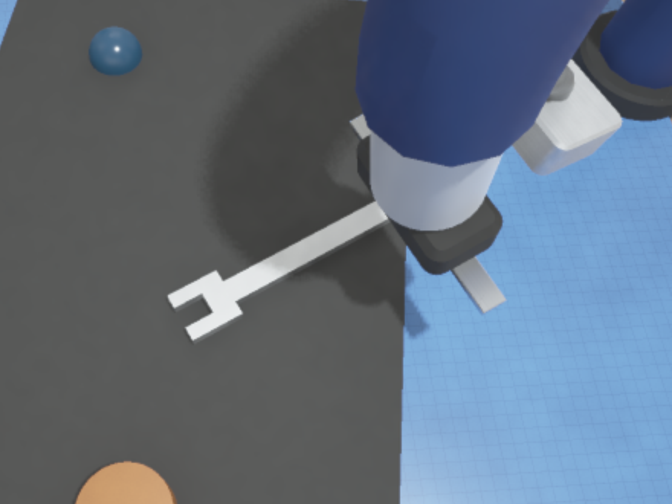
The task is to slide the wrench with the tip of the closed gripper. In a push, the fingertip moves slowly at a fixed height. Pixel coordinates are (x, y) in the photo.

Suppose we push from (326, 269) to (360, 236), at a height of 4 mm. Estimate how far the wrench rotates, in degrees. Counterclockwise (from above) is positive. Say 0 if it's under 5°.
0
